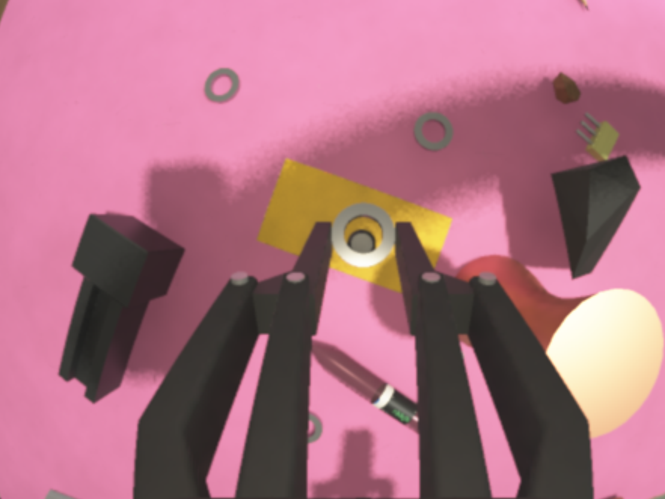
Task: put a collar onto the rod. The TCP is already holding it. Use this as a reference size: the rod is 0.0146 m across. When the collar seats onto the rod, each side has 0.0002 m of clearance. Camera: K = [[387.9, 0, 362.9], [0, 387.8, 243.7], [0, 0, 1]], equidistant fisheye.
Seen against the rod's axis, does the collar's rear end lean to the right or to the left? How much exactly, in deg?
Can't tell exactly from this view: somewhere between 17 degrees left and 20 degrees right. I'd look again from closer, or from another side.
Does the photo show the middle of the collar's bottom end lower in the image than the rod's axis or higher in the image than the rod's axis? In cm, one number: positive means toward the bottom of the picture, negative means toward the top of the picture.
-0.44
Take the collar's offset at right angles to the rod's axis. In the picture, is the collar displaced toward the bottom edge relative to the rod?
No
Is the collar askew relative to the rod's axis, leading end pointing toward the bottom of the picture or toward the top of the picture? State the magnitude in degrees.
Hard to tell from this view: probably between 20 degrees up and 17 degrees down. A closer look or another angle would help.
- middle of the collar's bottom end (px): [363, 236]
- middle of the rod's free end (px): [361, 244]
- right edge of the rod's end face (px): [372, 244]
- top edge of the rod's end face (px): [361, 233]
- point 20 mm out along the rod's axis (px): [361, 245]
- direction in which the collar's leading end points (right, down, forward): [-0.01, 0.14, 0.99]
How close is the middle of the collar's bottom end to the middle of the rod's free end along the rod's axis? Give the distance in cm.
Can't tell exactly when looking along the axis: about 2.40 to 4.40 cm. A look from the side would help.
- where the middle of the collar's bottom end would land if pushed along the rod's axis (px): [362, 235]
